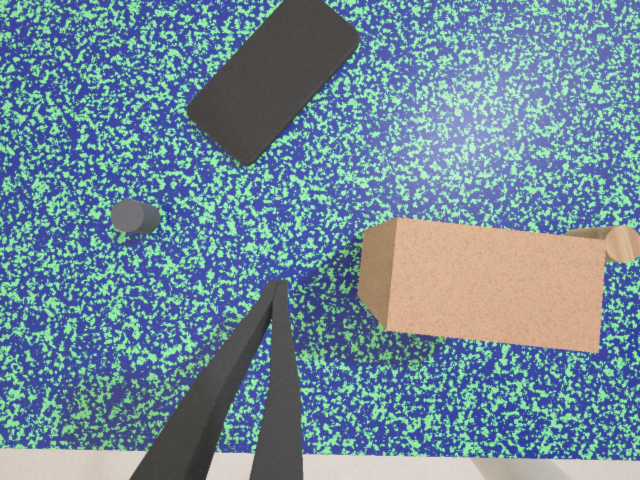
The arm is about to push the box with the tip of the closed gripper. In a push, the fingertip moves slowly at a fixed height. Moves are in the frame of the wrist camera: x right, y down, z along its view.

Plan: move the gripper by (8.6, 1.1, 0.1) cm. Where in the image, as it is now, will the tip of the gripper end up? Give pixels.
(419, 305)

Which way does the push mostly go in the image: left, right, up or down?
right

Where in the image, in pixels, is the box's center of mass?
(449, 275)

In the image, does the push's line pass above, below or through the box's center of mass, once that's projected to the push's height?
Below it

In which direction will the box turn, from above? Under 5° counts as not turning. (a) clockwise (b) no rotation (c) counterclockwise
c

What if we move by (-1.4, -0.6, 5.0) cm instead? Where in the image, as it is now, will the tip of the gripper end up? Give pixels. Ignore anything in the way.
(271, 267)

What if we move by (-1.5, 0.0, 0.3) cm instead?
(255, 286)

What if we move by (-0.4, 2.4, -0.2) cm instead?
(270, 328)

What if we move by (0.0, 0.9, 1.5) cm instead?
(282, 296)

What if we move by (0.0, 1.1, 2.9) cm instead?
(285, 294)

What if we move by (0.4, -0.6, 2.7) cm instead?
(291, 271)

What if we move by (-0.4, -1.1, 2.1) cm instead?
(277, 265)

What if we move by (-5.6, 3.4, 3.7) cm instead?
(212, 322)
